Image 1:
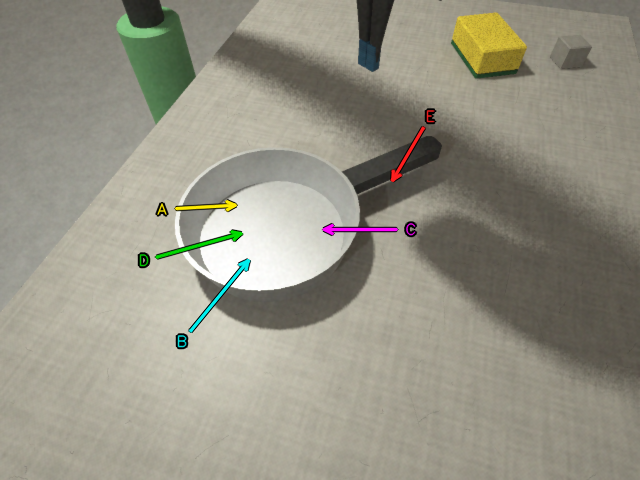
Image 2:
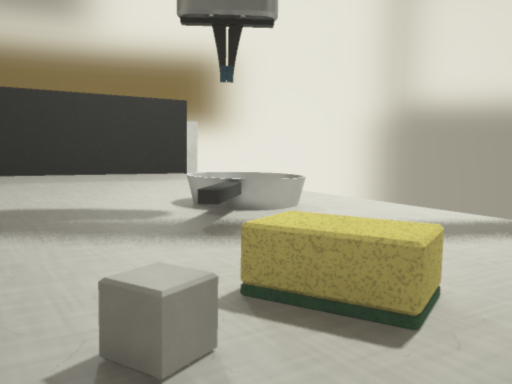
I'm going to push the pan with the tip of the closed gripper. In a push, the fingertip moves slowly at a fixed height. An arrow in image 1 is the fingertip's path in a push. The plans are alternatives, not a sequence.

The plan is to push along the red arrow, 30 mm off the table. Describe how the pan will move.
It slides, and turns clockwise by about 15° (seen from above).

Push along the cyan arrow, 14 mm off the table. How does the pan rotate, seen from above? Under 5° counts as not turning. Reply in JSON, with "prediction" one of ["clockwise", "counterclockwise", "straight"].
{"prediction": "straight"}

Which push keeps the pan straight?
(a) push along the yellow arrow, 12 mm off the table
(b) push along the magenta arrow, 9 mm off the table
(b)
